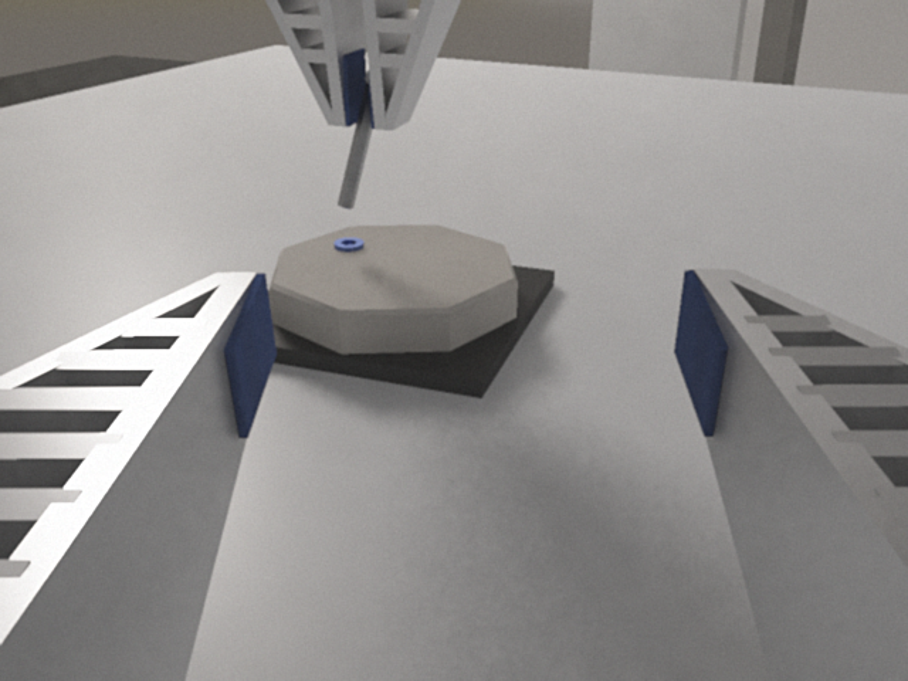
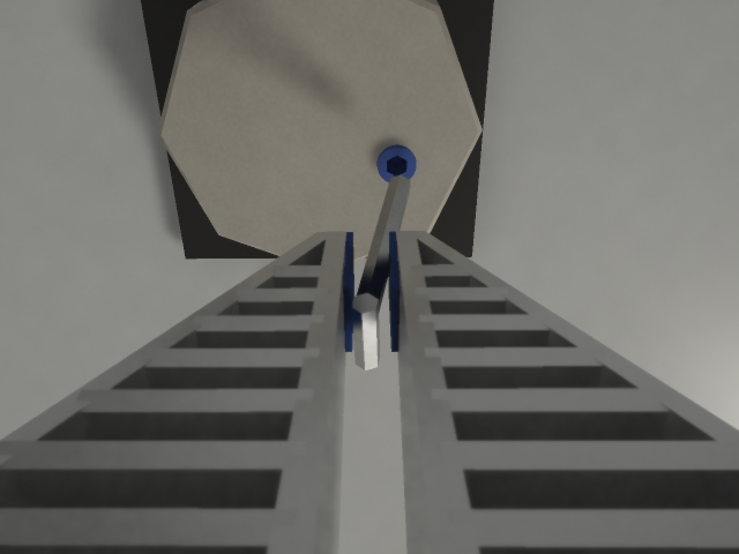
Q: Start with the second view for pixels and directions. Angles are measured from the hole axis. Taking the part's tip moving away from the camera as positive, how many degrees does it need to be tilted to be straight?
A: 12°
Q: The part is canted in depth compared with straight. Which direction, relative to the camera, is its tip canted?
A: Toward the camera
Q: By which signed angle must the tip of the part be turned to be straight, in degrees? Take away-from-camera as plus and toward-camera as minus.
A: +12°
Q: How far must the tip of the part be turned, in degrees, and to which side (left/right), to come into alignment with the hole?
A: 13 degrees, left
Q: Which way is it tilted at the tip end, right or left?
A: right
